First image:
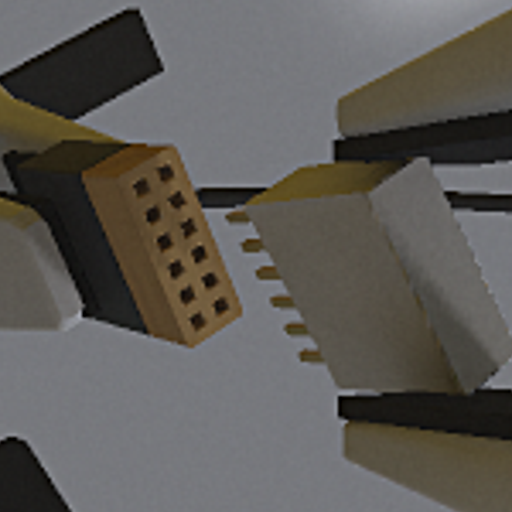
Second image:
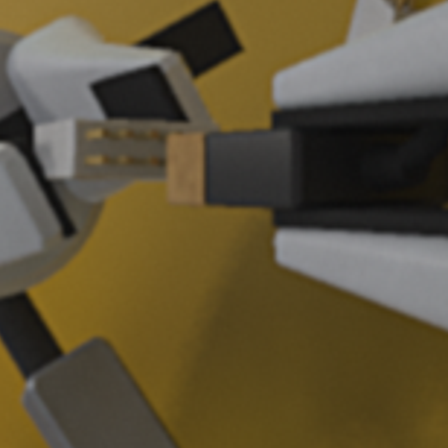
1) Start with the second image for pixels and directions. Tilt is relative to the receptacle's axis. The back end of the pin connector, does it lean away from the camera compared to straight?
Yes
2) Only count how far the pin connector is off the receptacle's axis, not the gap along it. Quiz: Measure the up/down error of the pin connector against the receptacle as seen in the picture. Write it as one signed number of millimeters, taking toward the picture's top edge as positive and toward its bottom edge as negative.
+3.0 mm
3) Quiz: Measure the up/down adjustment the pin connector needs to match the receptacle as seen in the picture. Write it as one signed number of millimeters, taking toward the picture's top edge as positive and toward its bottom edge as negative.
-3.0 mm
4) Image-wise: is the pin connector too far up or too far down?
Too far up
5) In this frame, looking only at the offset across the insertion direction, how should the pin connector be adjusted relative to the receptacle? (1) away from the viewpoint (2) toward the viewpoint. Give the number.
1
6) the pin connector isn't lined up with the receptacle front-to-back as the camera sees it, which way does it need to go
back, away from the camera
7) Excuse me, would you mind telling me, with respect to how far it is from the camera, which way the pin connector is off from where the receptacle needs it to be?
Too near the camera
